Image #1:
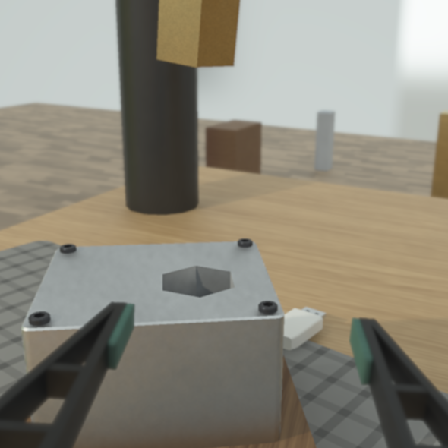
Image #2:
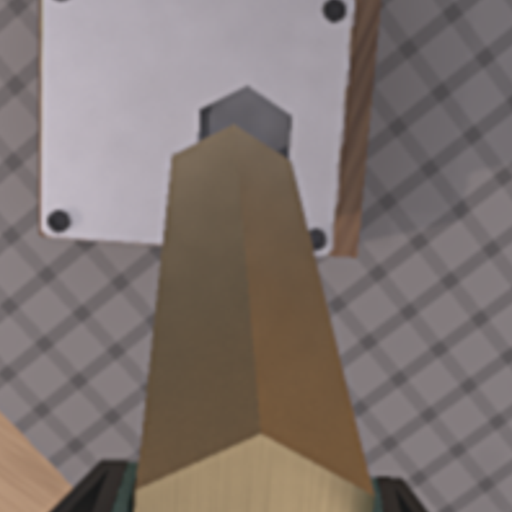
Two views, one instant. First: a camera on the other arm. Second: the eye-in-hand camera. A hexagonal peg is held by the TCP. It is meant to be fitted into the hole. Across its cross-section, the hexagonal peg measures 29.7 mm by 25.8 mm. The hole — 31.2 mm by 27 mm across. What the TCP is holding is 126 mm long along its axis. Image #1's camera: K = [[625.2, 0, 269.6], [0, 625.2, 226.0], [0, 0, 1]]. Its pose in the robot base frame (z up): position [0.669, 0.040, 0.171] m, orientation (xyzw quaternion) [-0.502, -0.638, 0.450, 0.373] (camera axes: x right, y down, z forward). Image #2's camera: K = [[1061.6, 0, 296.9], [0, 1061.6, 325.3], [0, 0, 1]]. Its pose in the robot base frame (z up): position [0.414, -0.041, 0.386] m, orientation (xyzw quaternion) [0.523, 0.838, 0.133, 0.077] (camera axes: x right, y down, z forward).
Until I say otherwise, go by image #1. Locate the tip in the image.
[194, 58]
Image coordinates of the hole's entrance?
[197, 280]
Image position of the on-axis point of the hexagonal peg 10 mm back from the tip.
[196, 28]
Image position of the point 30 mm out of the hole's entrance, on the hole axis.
[196, 206]
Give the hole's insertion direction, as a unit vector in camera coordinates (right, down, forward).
[-0.02, 0.95, 0.32]
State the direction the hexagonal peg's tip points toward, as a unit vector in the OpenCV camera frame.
[-0.12, 0.90, 0.42]
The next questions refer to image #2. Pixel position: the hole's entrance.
[244, 139]
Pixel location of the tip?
[230, 191]
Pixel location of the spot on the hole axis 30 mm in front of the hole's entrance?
[240, 154]
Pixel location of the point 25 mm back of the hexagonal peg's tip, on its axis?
[232, 231]
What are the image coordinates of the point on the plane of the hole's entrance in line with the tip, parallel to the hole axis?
[244, 139]
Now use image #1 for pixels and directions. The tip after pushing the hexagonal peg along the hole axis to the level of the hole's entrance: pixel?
[197, 280]
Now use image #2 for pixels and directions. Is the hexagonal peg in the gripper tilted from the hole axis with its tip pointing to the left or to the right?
left
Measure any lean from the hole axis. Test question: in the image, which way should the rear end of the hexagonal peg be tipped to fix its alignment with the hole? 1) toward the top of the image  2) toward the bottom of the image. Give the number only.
1
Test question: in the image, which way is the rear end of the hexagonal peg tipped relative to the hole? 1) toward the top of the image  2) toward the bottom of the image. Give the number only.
2
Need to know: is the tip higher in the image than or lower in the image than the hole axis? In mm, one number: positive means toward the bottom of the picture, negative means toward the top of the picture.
0.0
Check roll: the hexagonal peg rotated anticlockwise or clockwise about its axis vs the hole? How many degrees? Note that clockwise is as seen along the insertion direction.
0°
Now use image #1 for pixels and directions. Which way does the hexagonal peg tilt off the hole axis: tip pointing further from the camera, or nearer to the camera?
further
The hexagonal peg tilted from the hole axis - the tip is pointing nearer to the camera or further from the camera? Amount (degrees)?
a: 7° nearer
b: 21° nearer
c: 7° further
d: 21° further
c
